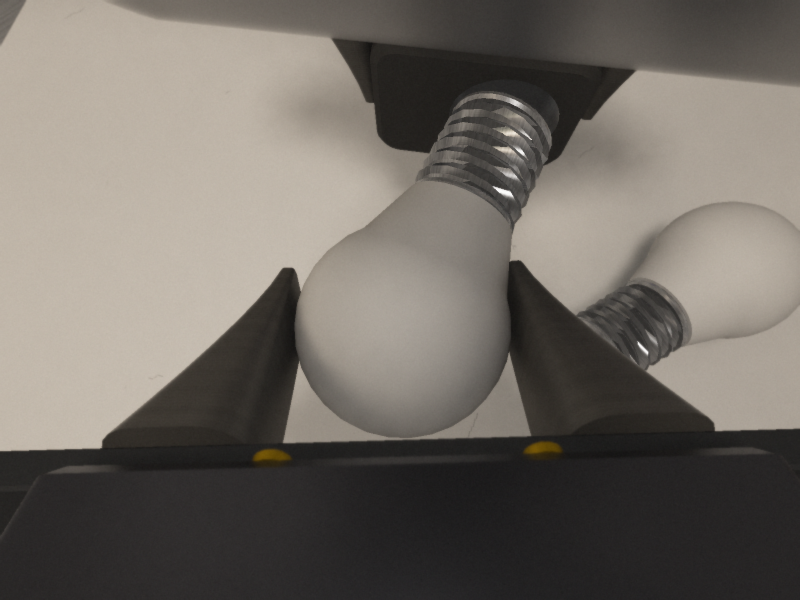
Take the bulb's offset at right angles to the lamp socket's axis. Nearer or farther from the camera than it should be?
nearer
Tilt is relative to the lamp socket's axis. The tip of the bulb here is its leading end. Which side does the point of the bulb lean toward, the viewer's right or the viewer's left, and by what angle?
The viewer's right, 17°
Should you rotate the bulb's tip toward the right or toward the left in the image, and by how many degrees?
Toward the left, 17°
